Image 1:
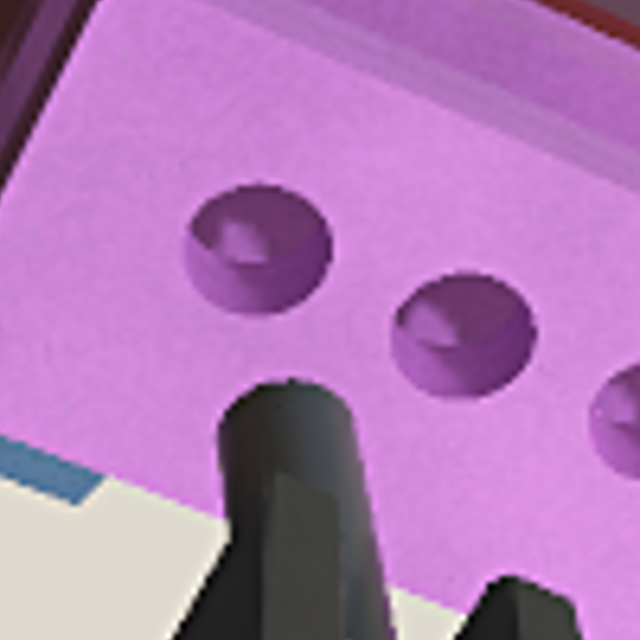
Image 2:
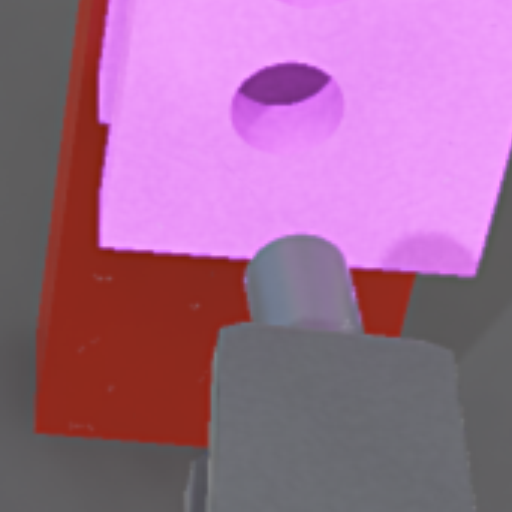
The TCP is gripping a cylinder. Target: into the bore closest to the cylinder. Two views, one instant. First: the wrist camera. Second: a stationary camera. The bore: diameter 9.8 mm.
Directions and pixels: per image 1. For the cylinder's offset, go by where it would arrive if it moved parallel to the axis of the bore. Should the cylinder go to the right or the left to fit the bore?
It should go to the left.

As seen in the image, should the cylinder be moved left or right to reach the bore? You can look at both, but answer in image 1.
Left

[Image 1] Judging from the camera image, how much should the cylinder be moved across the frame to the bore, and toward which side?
1 mm toward the left
